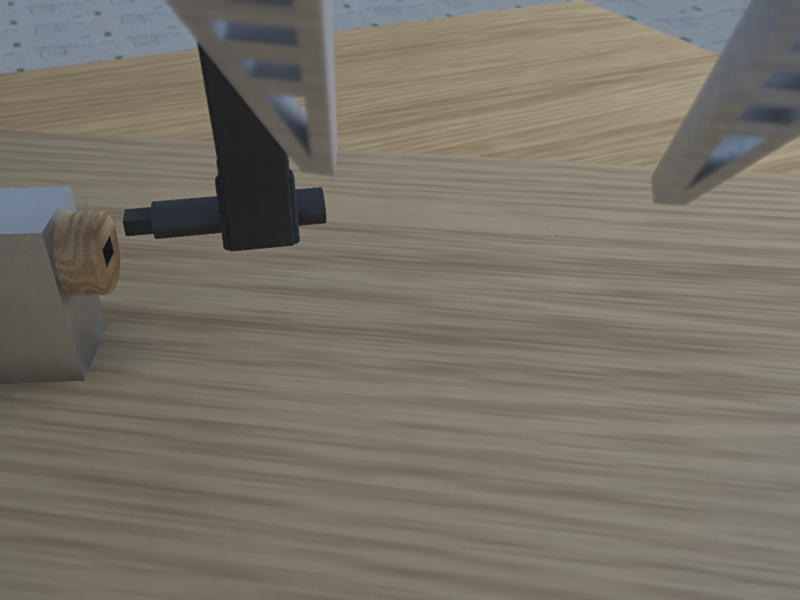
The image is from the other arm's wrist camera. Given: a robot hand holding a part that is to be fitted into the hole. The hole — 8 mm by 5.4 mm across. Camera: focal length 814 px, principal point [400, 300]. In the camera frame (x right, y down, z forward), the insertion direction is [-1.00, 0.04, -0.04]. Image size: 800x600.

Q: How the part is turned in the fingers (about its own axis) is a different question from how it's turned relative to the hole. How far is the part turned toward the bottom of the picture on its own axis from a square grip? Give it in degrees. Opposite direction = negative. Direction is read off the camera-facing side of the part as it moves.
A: 11
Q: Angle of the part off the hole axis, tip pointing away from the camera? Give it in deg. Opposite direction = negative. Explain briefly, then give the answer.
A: If it were straight, the part would be seen about 74° from end-on
It's seen about 81° from end-on
Its tail end leans 81 - 74 = 7° further from the camera, so its tip points nearer to the camera
Answer: -7
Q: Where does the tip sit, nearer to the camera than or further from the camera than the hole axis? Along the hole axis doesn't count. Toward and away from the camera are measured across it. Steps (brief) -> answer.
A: Tip at [125, 222], hole at [108, 251]
Gap along the axis ≈ 2.8 mm
Pushed straight in, it lands at [114, 223]
Its miss has a component of 8.1 px further from the camera
Scale that way ≈ 1.16 px/mm
Offset = 8.1 / 1.16 = 7.0 mm
Answer: further
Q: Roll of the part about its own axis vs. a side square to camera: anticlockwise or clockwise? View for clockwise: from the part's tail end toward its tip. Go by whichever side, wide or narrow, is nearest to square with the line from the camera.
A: anticlockwise
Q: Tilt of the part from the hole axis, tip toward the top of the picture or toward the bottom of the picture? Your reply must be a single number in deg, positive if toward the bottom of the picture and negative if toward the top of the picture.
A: 3
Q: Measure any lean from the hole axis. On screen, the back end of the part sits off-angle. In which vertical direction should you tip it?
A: Down
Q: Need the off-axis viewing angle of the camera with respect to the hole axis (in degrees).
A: 73
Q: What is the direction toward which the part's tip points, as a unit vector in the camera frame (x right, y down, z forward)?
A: [-0.98, 0.11, -0.16]
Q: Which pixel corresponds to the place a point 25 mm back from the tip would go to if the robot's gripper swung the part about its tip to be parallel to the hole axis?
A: [218, 219]
